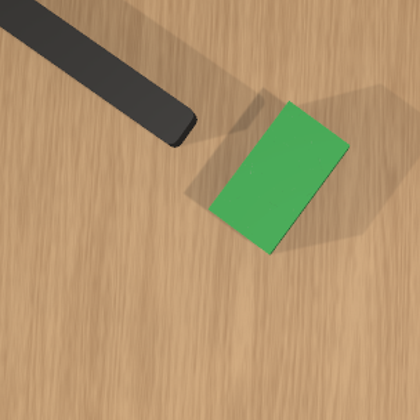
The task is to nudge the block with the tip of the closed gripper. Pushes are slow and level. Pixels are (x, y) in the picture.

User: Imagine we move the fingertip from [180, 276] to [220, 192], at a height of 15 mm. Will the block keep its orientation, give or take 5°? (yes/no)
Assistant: no
